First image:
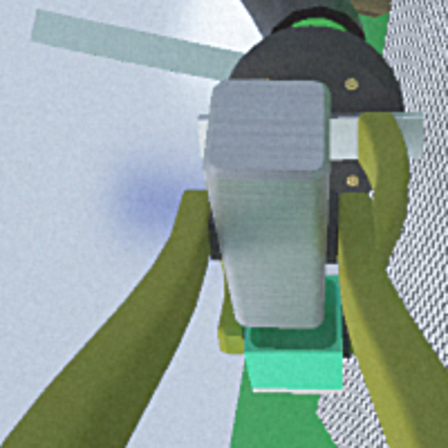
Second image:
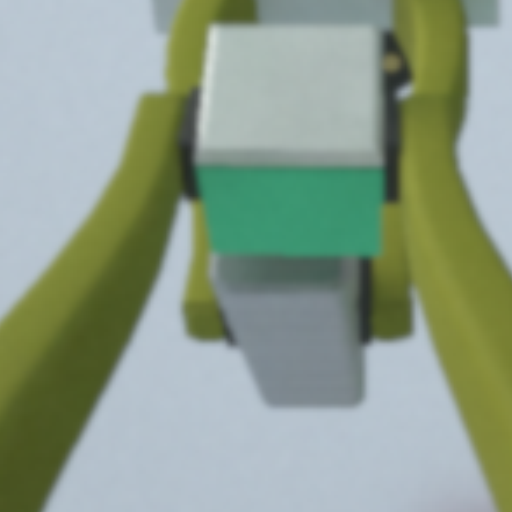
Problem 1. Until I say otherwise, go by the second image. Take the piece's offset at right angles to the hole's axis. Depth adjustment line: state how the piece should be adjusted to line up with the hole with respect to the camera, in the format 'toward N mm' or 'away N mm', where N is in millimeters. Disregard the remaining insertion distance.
away 1.7 mm

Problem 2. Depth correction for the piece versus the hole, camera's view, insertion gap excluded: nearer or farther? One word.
farther

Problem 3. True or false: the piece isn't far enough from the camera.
True

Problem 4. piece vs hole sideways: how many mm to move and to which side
3.2 mm, right

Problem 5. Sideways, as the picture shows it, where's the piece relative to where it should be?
Too far left

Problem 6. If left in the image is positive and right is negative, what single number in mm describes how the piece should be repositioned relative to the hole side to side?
-3.2 mm

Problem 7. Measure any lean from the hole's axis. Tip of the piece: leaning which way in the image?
Left

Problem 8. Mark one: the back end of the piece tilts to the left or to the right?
right

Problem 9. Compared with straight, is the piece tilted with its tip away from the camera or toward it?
It's tilted with its tip toward the camera.

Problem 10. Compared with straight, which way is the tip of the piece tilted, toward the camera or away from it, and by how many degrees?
Toward the camera, 9°
